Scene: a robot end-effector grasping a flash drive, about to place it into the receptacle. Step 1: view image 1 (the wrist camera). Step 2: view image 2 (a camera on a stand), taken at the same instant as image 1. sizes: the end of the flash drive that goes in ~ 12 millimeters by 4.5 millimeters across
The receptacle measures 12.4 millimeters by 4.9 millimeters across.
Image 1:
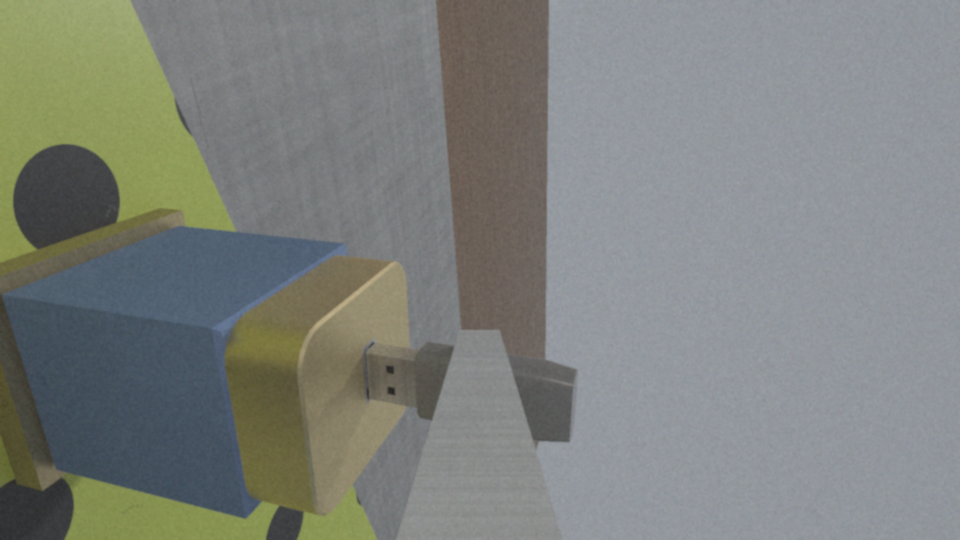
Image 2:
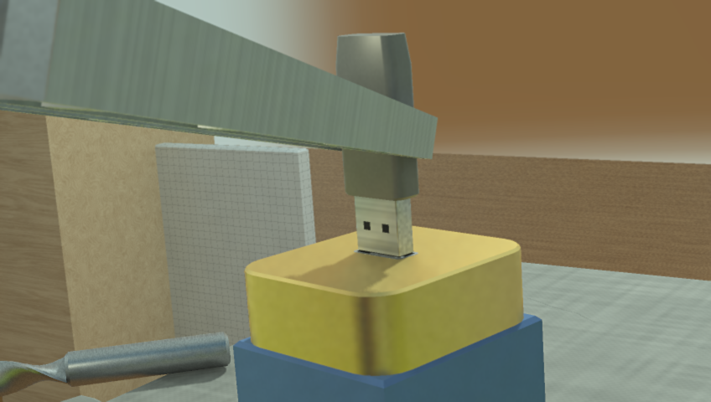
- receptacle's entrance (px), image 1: [370, 370]
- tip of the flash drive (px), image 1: [371, 370]
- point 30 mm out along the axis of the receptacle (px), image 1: [502, 393]
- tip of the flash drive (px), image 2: [385, 251]
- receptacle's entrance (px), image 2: [385, 252]
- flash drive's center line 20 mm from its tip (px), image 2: [379, 156]
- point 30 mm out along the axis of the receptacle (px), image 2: [375, 108]
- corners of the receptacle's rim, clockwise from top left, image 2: [356, 251], [372, 246], [415, 253], [399, 258]
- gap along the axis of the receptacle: 0.2 mm
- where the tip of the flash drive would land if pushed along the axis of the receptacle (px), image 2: [385, 252]
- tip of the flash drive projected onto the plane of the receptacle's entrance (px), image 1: [370, 370]
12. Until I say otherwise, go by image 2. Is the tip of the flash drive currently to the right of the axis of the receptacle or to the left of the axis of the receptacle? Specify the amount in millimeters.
0.0 mm
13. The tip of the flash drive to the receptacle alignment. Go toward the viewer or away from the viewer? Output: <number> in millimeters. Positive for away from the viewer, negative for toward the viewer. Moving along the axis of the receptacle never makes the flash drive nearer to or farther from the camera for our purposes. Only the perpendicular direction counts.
0.0
